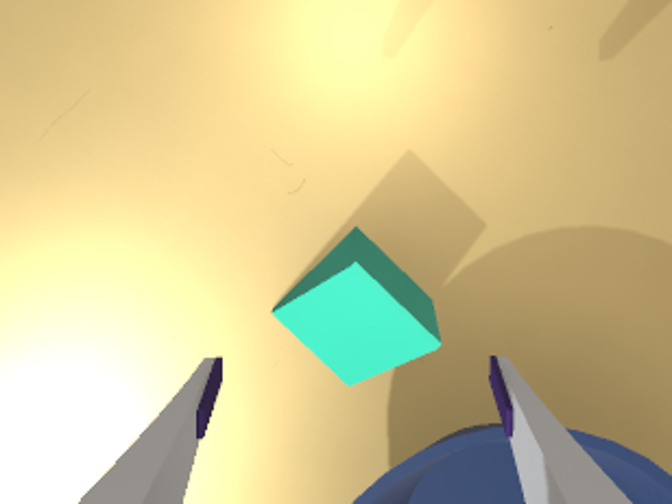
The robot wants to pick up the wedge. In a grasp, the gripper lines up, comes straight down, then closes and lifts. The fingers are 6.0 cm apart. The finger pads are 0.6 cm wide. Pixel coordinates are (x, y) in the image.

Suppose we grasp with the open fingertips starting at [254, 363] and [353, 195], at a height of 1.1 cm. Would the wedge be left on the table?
Yes
